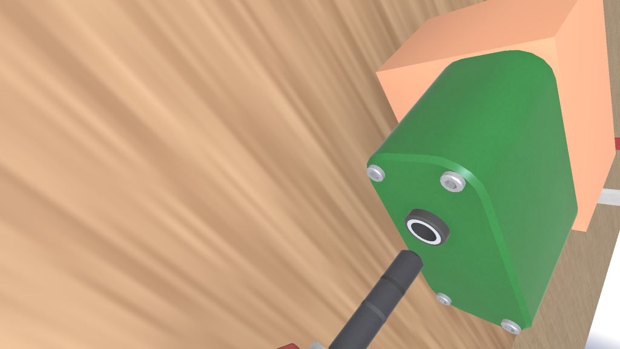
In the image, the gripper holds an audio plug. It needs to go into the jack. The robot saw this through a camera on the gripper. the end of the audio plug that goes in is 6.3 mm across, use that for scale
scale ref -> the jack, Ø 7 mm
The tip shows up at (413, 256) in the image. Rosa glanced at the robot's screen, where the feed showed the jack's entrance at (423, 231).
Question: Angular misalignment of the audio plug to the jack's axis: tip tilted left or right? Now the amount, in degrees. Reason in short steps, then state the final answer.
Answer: Tip at (413, 256)
20 mm back along its center line: (365, 323)
If it were straight, that would be at (369, 326)
The difference has a component of 4.8 px left
At about 4.88 px/mm, that's 4.8 / 4.88 = 1.0 mm
Its tail end leans asin(1.0 / 20) = 3° that way, so its tip points right
Answer: Right, 3°
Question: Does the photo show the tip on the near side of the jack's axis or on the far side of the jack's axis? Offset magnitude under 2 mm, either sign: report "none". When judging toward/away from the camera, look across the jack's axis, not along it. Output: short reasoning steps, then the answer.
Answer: Tip at (413, 256), jack at (423, 231)
Gap along the axis ≈ 7.6 mm
Pushed straight in, it lands at (428, 233)
Its miss has a component of 1.4 px to the near side
Scale that way ≈ 1.85 px/mm
Offset = 1.4 / 1.85 = 0.8 mm
Answer: none
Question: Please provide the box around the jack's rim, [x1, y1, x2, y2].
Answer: [411, 222, 436, 241]
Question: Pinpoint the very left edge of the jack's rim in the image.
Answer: (411, 224)
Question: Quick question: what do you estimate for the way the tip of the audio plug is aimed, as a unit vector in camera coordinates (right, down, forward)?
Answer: [0.66, -0.64, 0.39]
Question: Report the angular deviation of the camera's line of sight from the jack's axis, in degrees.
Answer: 62°
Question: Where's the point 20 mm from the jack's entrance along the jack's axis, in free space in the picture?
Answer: (382, 295)
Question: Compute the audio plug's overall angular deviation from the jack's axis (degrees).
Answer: 3°
